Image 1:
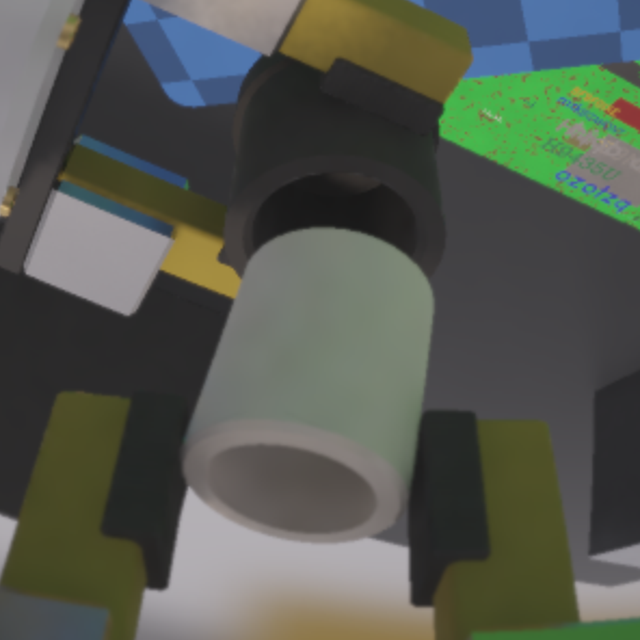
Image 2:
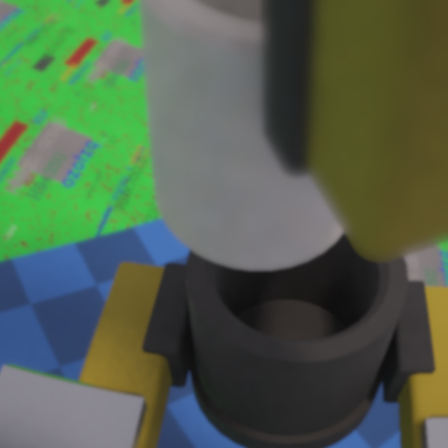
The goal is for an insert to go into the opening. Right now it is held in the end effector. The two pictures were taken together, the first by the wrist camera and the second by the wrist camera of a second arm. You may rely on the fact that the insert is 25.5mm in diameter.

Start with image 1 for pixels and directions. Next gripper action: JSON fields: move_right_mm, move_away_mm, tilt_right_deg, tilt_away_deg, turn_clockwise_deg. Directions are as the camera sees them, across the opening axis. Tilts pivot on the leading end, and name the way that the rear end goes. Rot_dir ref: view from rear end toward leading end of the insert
{"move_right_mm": -0.5, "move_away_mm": 7.2, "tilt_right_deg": 9, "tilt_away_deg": 0, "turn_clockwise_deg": 0}
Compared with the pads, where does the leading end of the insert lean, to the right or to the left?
right
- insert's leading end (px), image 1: [337, 300]
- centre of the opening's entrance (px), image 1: [334, 243]
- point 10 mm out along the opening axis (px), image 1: [333, 290]
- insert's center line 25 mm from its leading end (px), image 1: [298, 457]
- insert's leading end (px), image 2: [255, 184]
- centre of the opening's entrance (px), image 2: [298, 265]
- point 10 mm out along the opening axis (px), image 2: [303, 220]
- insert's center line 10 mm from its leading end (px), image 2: [261, 127]
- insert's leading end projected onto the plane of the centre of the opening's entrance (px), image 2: [252, 276]
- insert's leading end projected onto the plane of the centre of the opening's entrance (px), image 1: [338, 207]
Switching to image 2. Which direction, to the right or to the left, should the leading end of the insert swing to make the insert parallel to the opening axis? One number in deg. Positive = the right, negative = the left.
3.6
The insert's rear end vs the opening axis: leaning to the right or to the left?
right
